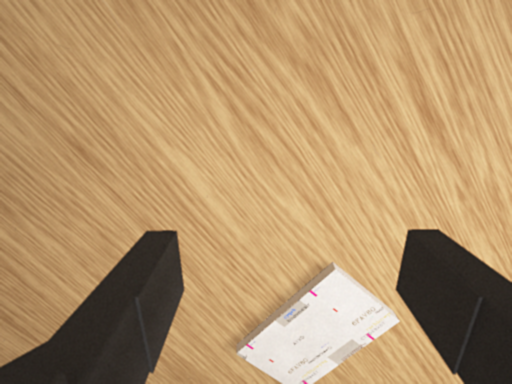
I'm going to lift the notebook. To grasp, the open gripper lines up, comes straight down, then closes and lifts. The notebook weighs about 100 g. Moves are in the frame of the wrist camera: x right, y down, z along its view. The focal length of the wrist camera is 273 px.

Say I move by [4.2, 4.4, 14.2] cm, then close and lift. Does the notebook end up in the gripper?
No

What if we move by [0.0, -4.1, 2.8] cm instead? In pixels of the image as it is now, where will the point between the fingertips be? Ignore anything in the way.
[282, 152]

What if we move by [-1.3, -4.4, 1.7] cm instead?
[253, 139]
